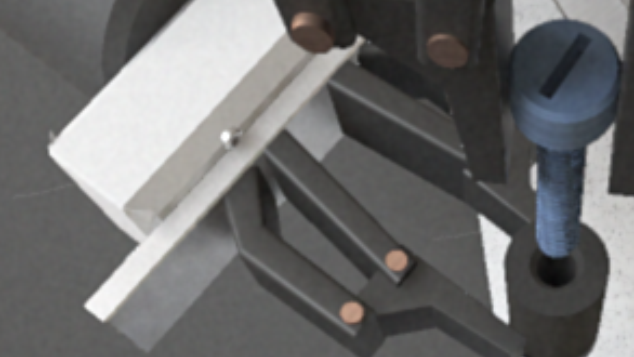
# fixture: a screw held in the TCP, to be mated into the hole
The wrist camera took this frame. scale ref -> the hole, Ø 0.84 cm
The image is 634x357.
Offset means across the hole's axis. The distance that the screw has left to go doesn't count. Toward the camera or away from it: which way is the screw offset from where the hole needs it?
Toward
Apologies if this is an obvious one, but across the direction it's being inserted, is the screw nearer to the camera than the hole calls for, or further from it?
nearer
